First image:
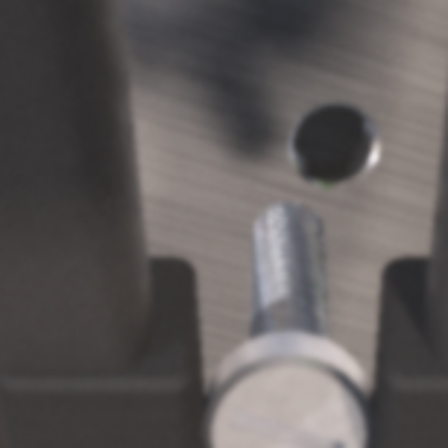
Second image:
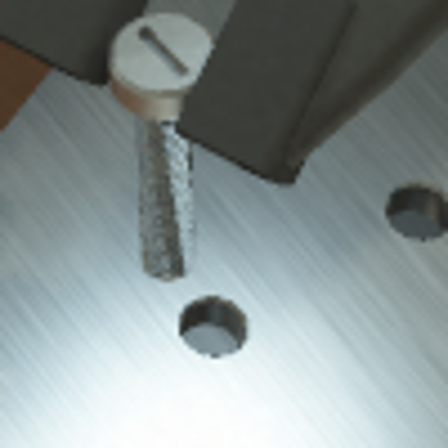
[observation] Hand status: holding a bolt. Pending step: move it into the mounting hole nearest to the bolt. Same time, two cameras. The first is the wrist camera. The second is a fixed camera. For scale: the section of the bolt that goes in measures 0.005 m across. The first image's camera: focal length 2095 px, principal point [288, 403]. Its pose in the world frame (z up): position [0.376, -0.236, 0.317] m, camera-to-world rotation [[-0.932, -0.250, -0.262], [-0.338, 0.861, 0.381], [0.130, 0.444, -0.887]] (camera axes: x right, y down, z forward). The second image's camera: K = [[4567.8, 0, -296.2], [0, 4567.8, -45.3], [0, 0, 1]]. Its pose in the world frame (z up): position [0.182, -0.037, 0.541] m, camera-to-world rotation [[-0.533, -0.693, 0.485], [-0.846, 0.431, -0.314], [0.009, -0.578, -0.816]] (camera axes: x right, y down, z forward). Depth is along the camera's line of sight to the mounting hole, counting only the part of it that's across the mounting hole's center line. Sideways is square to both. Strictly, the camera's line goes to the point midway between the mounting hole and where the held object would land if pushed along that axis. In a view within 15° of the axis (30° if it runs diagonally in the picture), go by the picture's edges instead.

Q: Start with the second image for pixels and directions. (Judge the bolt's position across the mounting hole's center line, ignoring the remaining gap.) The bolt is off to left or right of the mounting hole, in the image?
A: Left
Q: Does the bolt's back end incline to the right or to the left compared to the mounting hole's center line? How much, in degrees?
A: Left, 7°
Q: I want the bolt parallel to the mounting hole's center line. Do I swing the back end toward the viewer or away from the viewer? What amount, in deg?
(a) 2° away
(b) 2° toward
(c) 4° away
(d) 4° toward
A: d
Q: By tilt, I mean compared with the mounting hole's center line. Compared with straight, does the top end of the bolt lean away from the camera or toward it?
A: away
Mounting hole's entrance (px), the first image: [334, 145]
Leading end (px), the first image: [288, 233]
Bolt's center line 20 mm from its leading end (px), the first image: [288, 356]
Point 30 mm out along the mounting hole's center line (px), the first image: [409, 314]
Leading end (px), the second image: [167, 261]
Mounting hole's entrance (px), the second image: [213, 326]
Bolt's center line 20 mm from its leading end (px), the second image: [164, 126]
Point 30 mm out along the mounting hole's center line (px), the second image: [248, 151]
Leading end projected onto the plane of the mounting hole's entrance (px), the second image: [157, 318]
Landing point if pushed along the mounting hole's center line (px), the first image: [270, 181]
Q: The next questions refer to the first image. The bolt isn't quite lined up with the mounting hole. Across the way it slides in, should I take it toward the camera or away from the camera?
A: toward
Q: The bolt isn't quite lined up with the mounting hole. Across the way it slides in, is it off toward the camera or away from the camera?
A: away
